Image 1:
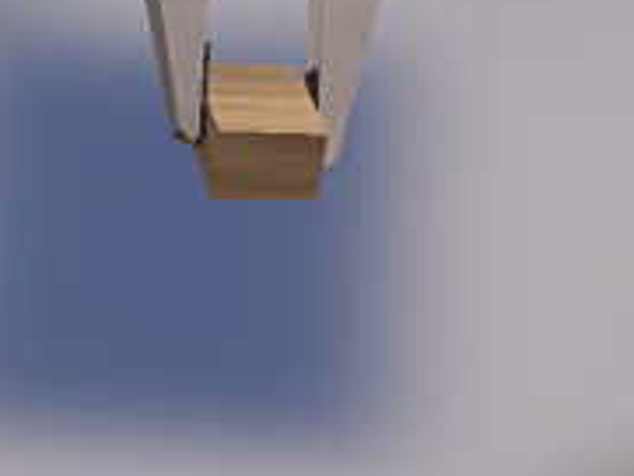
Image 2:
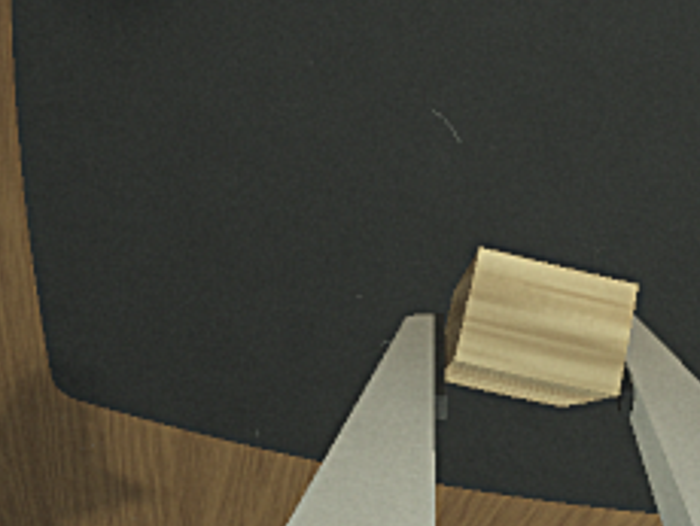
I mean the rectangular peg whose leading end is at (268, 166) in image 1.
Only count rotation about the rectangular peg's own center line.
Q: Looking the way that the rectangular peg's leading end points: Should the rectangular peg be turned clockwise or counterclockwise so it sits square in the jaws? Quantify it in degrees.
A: Counterclockwise, 13 degrees
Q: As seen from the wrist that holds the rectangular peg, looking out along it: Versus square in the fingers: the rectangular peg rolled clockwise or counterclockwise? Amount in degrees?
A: Clockwise, 13 degrees
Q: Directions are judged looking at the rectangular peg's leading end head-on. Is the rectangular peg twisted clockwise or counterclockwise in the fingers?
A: Counterclockwise
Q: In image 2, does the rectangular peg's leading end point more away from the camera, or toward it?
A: Away
